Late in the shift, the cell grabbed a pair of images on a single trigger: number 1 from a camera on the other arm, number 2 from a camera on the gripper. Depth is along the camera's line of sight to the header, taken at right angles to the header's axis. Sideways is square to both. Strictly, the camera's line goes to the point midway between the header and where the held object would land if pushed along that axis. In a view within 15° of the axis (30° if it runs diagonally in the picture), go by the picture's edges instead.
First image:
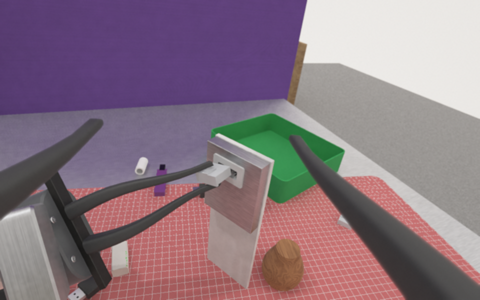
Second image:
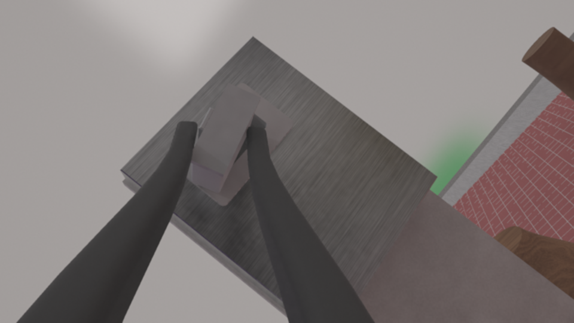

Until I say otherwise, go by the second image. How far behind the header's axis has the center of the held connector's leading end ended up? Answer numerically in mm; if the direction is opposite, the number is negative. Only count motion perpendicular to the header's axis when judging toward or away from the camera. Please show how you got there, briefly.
The second image: leading end at (220, 155), header at (233, 140)
The first image: leading end at (221, 168), header at (227, 171)
Let g be the gap along the axis, d the offset away from the second image's camera, and s the offset to the right in the second image
s ≈ -3.2 mm
In the second image it looks -4.6 mm out along the axis: 0.36 g + 0.93 d + 0.03 s = -4.6
In the first image it looks 3.0 mm out along the axis: 0.76 g - 0.62 d + 0.18 s = 3.0
Solving: g = 0.6 mm, d = -5.1 mm
=> -5.1

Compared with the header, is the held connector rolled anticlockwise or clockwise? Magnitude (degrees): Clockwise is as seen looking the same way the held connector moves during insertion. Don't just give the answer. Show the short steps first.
Across its leading end, its midline runs from (206, 149) to (234, 161)
Matched to the header, that would run from (208, 146) to (232, 164)
So it's rolled about 15° anticlockwise
=> 15 deg anticlockwise

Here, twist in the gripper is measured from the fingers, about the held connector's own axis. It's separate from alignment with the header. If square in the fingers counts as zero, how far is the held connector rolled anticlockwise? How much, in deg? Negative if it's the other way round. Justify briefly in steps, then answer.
Across its leading end, its midline runs from (206, 149) to (234, 161)
Square in the fingers, that would run from (205, 154) to (235, 156)
So it's rolled about 21° clockwise
=> -21

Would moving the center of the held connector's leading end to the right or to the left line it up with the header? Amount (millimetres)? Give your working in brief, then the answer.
Leading end at (220, 155), header at (233, 140)
Gap along the axis ≈ 0.6 mm
Pushed straight in, it lands at (220, 156)
Its miss has a component of 11.2 px to the left
Scale that way ≈ 3.53 px/mm
Offset = 11.2 / 3.53 = 3.2 mm
=> 3.2 mm right

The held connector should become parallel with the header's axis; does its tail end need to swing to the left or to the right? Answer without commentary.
Left

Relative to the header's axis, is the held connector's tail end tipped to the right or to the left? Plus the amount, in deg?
2 deg right

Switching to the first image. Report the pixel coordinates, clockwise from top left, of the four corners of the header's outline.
(218, 161), (237, 172), (236, 180), (217, 169)

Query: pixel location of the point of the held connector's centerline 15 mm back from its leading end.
(210, 176)

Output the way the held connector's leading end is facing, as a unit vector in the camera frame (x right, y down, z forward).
[0.59, -0.38, 0.71]

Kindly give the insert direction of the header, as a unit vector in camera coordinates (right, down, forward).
[0.61, -0.35, 0.71]

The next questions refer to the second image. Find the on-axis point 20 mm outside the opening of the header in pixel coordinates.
(237, 111)

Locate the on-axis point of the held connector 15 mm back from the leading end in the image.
(224, 135)

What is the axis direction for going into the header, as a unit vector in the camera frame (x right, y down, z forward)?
[-0.16, 0.31, 0.94]

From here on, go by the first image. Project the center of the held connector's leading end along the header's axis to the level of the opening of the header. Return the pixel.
(221, 168)
